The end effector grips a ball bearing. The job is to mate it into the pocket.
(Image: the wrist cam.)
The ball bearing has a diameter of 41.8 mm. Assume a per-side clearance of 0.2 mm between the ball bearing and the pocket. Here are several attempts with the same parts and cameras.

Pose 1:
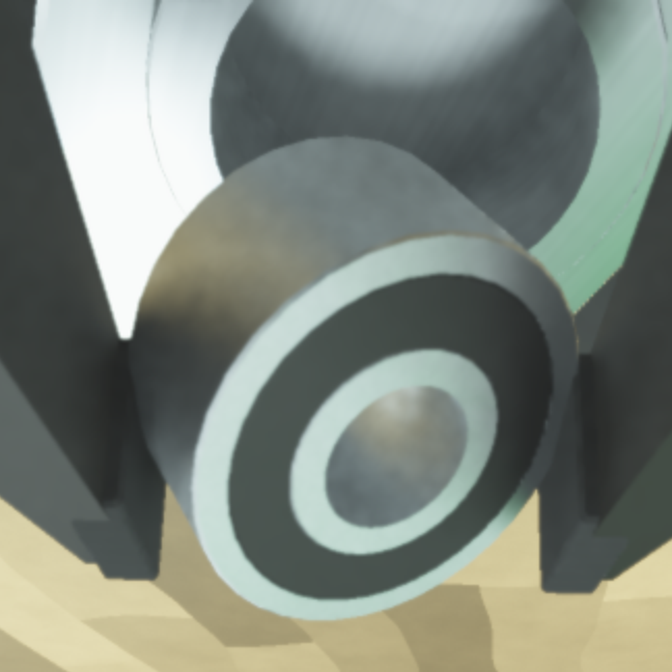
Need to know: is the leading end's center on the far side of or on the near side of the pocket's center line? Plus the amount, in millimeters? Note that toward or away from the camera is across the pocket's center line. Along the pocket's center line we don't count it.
Far side, 4.6 mm
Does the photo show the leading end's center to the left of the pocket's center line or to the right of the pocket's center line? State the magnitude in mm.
Left, 8.8 mm
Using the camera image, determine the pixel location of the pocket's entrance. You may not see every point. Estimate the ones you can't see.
x=402, y=151

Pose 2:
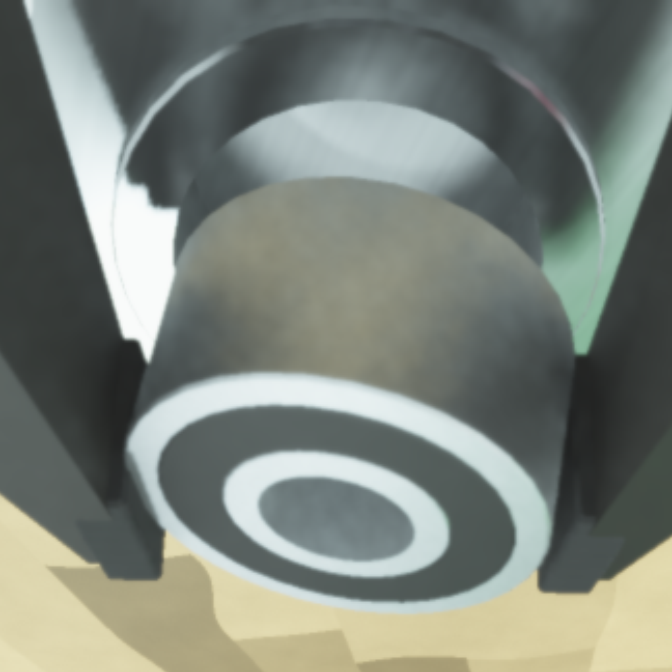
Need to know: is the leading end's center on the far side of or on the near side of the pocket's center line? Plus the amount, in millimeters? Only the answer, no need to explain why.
Near side, 5.7 mm
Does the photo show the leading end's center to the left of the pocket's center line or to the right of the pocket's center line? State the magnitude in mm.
Right, 1.6 mm
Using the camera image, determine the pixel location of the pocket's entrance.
x=357, y=286

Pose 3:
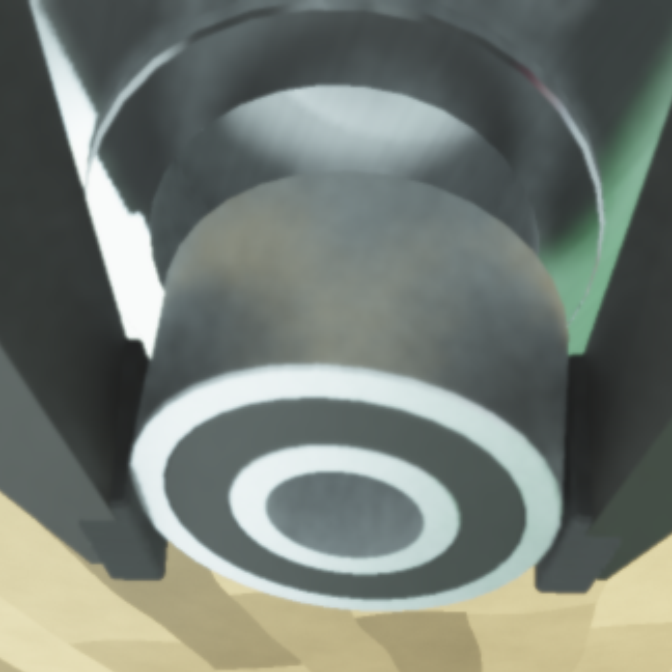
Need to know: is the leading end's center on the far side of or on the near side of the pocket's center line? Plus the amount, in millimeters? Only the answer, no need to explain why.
Near side, 2.4 mm
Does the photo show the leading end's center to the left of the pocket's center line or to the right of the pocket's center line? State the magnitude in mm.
Right, 2.3 mm
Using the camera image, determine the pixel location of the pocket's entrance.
x=344, y=274

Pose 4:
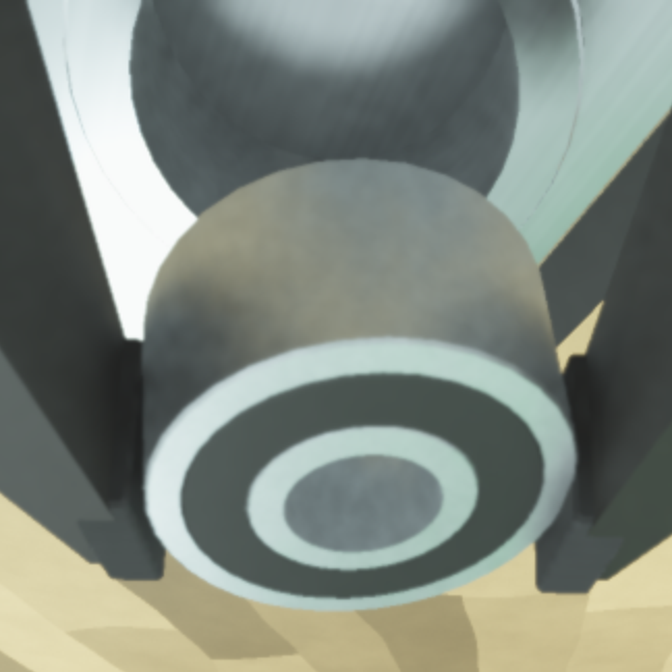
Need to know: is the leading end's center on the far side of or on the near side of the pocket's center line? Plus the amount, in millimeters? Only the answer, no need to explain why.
Far side, 2.8 mm
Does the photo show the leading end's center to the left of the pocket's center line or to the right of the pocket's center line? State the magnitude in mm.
Right, 3.0 mm
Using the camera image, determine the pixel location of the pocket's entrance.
x=325, y=121

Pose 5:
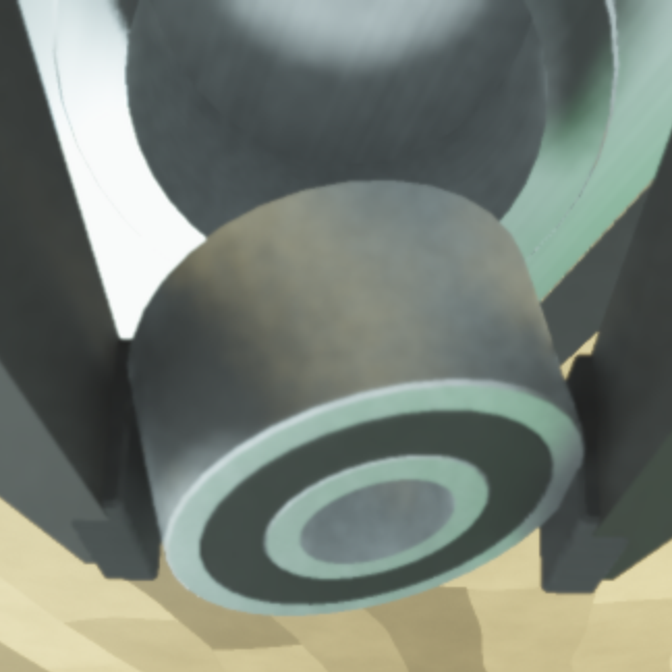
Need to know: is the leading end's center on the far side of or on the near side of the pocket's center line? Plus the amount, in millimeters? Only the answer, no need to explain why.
Far side, 6.3 mm
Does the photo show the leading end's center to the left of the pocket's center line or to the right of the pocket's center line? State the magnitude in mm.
Right, 0.4 mm
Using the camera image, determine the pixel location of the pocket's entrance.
x=337, y=132

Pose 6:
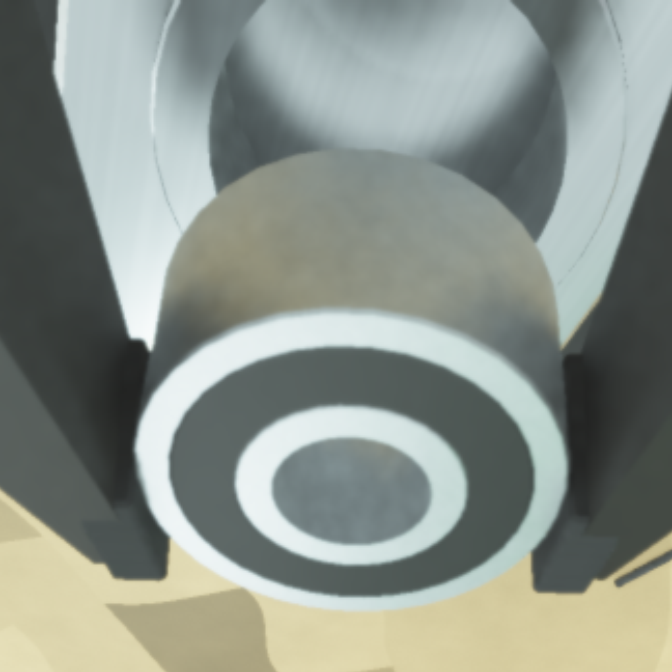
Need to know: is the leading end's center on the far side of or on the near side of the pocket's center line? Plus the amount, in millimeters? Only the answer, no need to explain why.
Far side, 0.7 mm
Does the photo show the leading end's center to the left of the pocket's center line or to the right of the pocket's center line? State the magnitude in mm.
Left, 2.2 mm
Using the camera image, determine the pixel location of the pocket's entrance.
x=386, y=173

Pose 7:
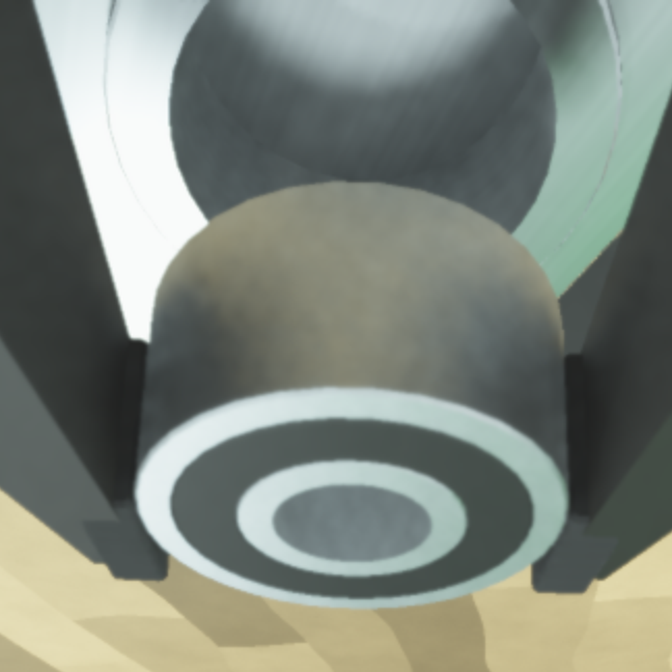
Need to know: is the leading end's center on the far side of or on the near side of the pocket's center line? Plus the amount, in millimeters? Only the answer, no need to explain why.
0.0 mm
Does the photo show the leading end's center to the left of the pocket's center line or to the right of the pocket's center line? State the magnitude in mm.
0.0 mm
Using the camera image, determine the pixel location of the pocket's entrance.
x=362, y=154

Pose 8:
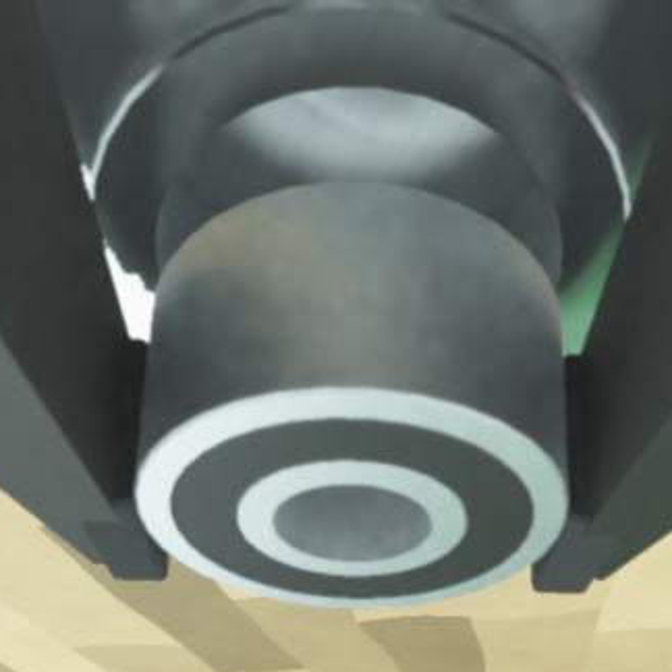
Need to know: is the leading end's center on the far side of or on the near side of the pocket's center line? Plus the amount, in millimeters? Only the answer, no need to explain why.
0.0 mm
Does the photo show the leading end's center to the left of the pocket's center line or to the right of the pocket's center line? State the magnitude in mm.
0.0 mm
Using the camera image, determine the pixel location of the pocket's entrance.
x=359, y=282
